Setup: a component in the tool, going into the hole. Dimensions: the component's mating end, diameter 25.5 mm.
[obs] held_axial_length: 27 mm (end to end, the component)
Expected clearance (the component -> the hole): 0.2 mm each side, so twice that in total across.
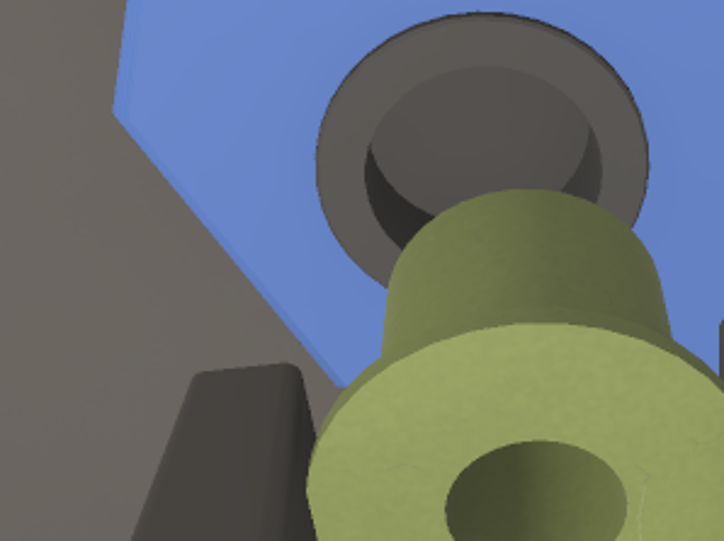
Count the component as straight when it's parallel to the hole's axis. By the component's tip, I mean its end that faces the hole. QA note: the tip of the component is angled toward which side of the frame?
Right

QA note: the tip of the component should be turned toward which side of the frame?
Left

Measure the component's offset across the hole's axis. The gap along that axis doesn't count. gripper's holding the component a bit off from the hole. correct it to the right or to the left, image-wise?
to the left

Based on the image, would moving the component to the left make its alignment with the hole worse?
No

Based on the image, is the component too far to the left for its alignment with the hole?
No
